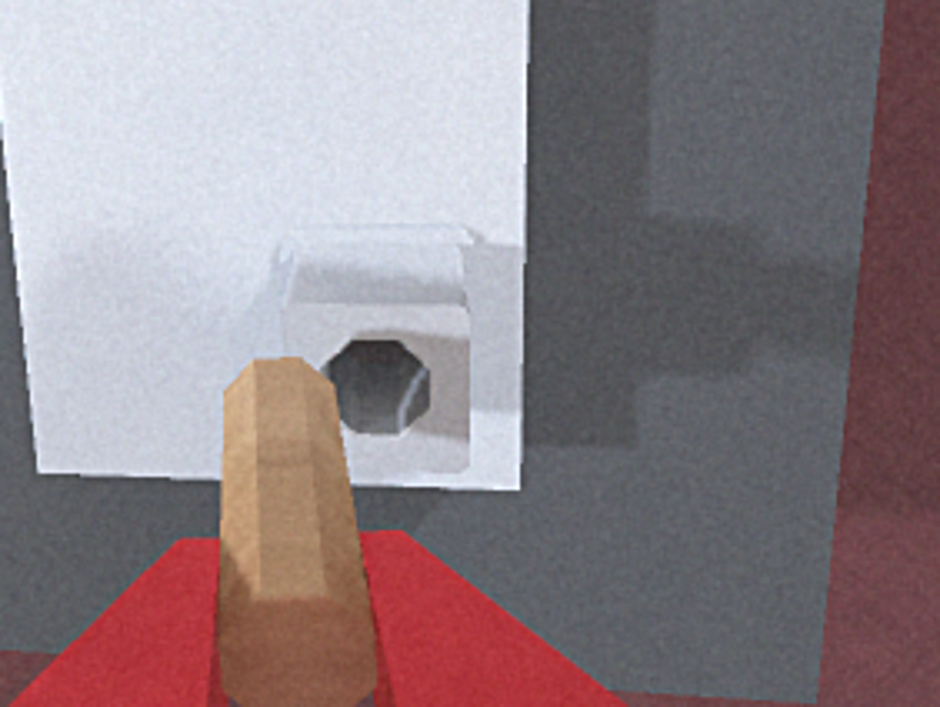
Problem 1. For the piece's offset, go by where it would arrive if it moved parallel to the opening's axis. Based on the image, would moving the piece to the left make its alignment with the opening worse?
Yes
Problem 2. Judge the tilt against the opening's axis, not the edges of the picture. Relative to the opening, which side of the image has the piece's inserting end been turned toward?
Left
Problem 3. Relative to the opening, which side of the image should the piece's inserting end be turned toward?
Right
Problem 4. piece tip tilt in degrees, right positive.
-7
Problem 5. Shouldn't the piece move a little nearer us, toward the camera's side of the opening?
No
